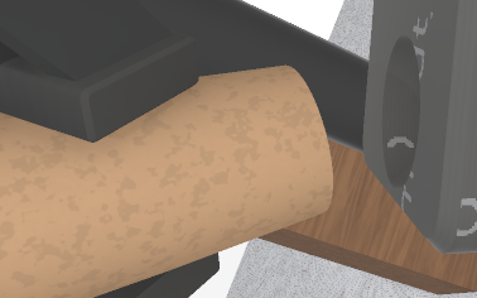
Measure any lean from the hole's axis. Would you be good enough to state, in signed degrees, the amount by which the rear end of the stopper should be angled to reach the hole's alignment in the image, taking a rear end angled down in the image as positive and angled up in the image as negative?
-15.1°
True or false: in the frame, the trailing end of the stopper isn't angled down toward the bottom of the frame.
False
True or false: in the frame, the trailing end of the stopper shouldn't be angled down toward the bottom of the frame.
True
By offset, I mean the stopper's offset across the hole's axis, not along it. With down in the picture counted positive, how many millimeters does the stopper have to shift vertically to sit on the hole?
-4.2 mm
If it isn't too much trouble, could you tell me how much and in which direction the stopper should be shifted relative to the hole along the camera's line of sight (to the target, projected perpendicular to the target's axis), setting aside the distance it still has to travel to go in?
7.3 mm away from the camera
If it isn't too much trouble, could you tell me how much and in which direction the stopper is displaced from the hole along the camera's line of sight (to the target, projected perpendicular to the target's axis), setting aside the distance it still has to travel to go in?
7.3 mm toward the camera
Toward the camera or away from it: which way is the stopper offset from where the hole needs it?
Toward
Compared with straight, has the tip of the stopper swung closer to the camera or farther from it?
farther
